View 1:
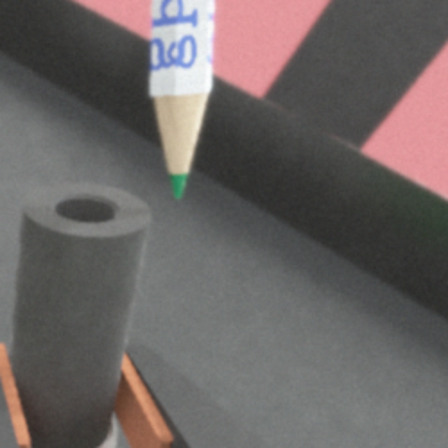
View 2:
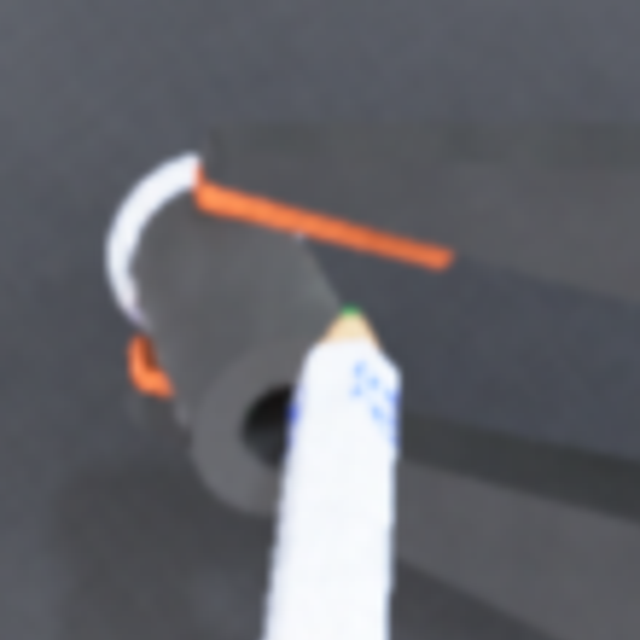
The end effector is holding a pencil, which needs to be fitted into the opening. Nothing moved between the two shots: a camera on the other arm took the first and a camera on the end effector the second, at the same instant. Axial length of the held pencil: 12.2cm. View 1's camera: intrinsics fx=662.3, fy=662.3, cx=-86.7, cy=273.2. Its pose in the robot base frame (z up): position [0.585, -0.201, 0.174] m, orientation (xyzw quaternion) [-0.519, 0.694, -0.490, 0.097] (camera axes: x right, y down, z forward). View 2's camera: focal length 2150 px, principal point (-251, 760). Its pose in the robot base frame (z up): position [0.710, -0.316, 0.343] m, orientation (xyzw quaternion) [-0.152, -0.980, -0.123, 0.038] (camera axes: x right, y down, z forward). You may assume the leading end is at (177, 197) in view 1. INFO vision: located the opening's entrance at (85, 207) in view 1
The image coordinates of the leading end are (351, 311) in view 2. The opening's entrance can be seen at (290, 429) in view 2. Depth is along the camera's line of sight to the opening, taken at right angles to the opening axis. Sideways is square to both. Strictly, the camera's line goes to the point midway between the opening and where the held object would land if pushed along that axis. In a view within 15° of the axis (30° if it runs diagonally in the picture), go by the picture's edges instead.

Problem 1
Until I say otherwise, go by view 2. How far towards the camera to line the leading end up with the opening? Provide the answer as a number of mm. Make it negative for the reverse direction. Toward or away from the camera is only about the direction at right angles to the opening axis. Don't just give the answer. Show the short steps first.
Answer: View 2: leading end at (351, 311), opening at (290, 429)
View 1: leading end at (177, 197), opening at (85, 207)
Let g be the gap along the axis, d the offset away from view 2's camera, and s the offset to the right in view 2
s ≈ 9.7 mm
In view 2 it looks -7.4 mm out along the axis: 0.49 g + 0.87 d - 0.04 s = -7.4
In view 1 it looks 2.9 mm out along the axis: 0.91 g - 0.37 d - 0.21 s = 2.9
Solving: g = 1.7 mm, d = -9.0 mm
Answer: -9.0
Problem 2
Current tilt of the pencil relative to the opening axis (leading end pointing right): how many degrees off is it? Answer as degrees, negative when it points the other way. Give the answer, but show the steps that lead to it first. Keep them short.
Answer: Leading end at (351, 311)
50 mm back along its center line: (327, 592)
If it were straight, that would be at (509, 588)
The difference has a component of 163.2 px left
At about 14.28 px/mm, that's 163.2 / 14.28 = 11.4 mm
Its tail end leans asin(11.4 / 50) = 13° that way, so its leading end points right
Answer: 13
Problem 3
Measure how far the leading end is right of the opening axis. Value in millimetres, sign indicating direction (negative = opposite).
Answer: 9.7
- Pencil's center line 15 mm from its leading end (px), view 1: (180, 92)
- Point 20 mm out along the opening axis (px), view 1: (104, 71)
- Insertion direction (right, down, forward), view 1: [0.01, 0.86, 0.52]
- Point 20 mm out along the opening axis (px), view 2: (337, 530)
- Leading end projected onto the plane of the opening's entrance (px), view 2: (347, 304)
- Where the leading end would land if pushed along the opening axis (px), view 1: (175, 207)
